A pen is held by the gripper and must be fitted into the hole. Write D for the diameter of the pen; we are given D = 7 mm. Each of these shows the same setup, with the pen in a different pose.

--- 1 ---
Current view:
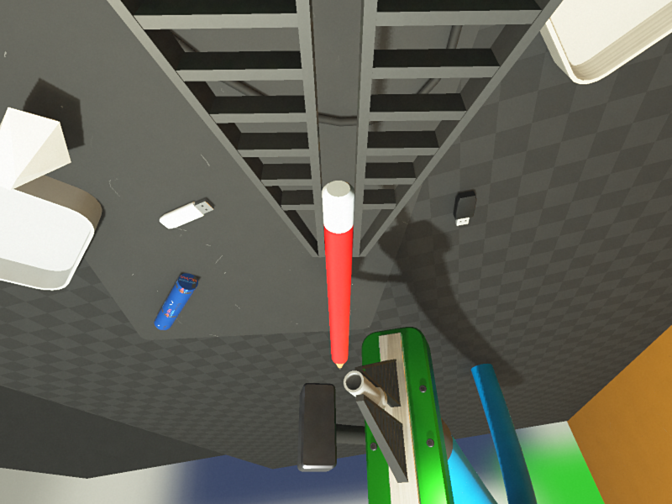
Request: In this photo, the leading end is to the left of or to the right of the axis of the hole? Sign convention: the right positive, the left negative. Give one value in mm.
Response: 0.5
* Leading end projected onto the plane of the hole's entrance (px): (354, 381)

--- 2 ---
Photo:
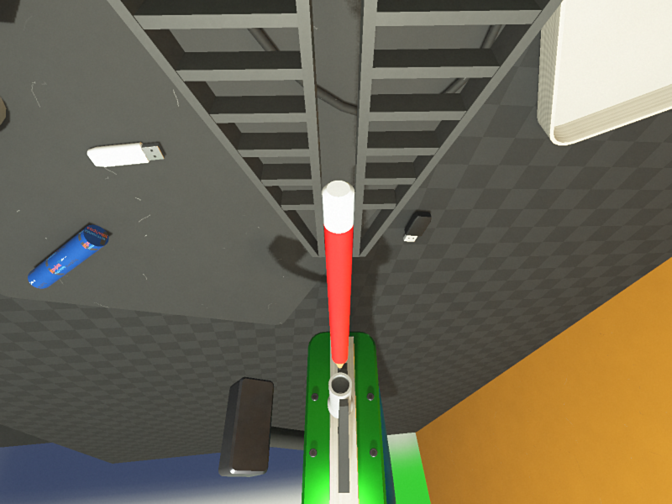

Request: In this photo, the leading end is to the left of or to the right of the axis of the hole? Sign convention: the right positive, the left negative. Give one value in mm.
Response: -0.1

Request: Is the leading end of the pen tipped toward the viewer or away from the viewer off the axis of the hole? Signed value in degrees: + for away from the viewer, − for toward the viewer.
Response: 0
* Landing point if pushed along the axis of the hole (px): (339, 371)

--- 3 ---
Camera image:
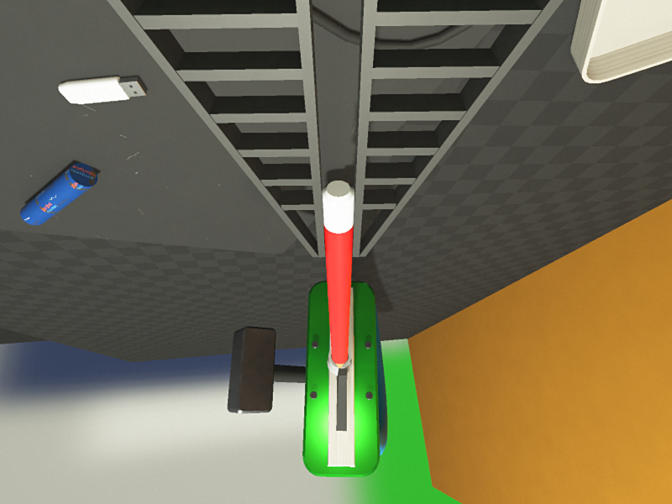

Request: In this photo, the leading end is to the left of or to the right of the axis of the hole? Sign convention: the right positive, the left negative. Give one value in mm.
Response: 0.0

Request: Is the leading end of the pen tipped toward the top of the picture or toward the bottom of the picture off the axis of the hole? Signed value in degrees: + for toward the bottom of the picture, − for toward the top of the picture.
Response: 14
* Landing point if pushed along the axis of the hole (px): (339, 369)

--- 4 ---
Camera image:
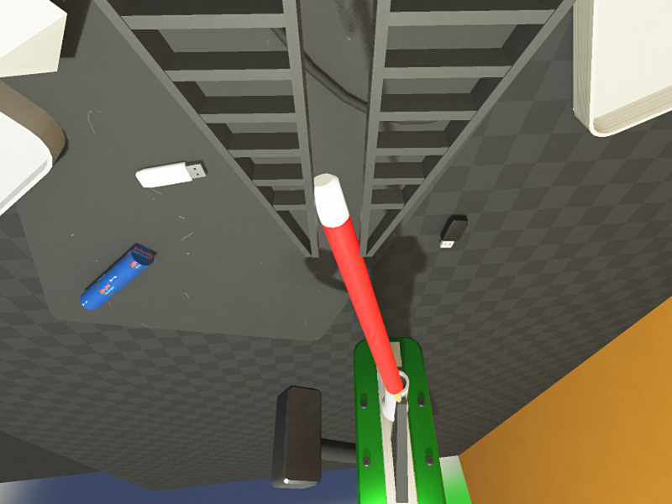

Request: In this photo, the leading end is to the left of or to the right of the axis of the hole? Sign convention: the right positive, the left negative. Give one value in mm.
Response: 2.4

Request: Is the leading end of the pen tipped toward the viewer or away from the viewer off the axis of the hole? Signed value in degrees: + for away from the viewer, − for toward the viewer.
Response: -5
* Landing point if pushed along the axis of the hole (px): (400, 405)

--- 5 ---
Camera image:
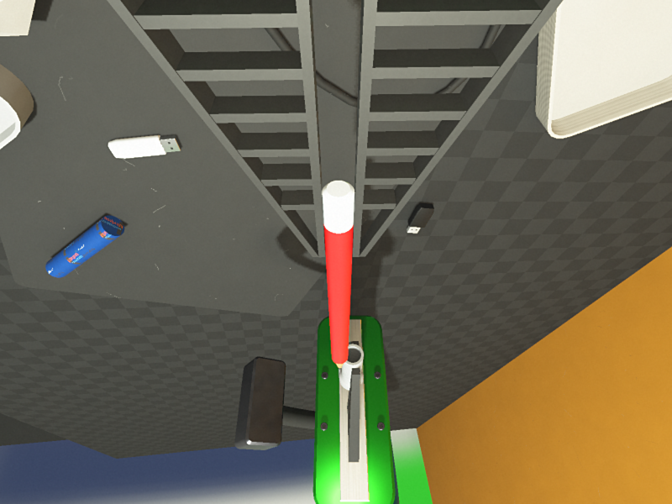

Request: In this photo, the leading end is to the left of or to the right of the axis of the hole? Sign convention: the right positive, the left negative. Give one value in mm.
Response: -6.0

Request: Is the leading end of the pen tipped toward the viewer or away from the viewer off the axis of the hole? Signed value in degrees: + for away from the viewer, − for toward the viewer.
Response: 0
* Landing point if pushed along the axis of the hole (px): (340, 374)

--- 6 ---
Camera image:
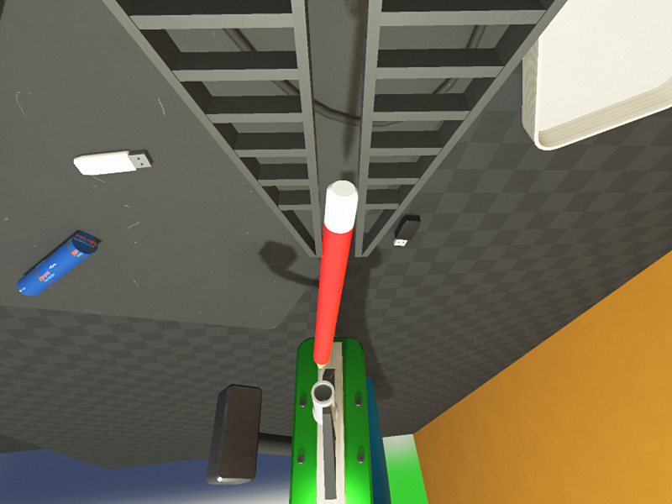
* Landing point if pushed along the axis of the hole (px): (320, 374)

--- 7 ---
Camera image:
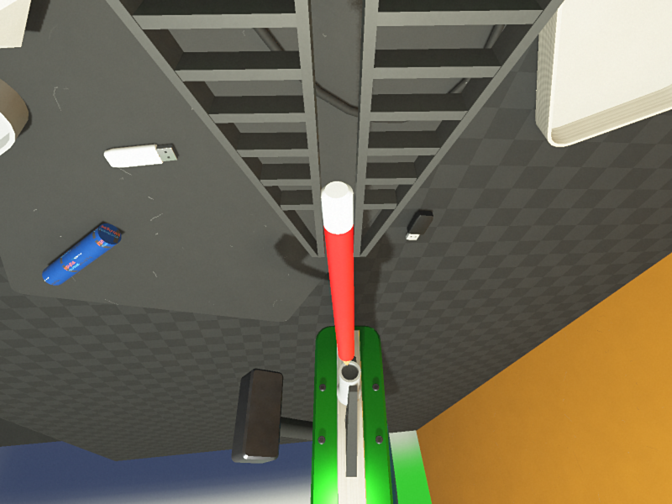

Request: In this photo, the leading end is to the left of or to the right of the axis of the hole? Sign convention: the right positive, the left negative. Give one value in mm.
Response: -1.6

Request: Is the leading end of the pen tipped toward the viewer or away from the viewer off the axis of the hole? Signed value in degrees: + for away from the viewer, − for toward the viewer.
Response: 1
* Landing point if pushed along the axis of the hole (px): (346, 373)

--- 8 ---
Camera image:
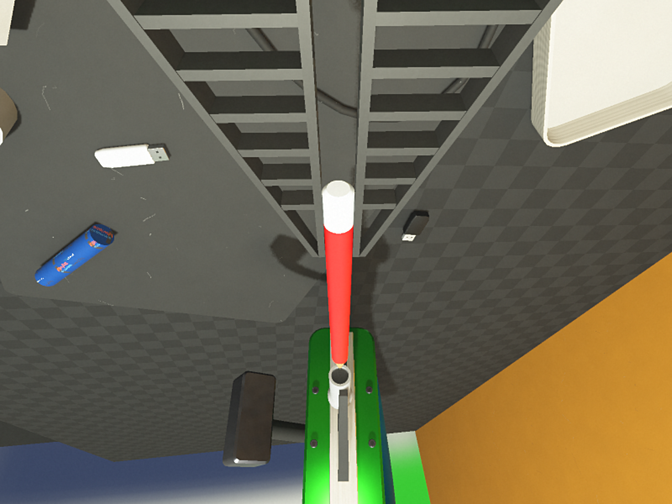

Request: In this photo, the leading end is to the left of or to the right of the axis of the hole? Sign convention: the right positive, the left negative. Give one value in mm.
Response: 0.0

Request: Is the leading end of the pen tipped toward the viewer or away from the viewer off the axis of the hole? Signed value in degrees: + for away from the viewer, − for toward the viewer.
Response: 0
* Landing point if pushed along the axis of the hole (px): (340, 375)
